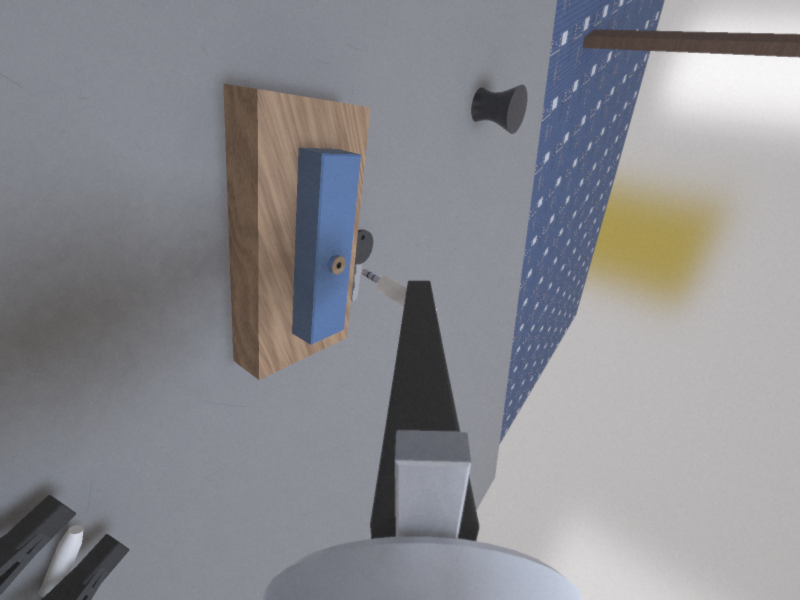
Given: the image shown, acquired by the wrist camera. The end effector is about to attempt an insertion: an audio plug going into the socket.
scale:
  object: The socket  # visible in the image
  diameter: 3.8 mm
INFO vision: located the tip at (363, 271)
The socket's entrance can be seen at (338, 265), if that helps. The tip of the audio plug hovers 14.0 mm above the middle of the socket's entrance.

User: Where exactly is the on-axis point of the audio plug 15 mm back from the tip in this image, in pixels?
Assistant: (384, 284)

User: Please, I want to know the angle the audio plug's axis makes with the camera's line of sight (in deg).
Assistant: 51.9°

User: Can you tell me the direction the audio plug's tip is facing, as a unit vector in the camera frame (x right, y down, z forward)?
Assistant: [-0.73, -0.44, 0.52]

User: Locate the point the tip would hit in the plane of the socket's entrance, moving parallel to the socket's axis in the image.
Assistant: (343, 262)

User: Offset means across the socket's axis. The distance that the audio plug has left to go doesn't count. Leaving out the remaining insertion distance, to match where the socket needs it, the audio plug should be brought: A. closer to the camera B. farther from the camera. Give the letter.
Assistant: A

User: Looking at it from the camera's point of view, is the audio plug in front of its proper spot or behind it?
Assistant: behind

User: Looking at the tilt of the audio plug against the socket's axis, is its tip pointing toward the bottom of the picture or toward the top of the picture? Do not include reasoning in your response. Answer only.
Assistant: Up

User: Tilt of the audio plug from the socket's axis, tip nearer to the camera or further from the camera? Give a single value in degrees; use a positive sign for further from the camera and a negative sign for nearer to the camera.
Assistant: 2.1
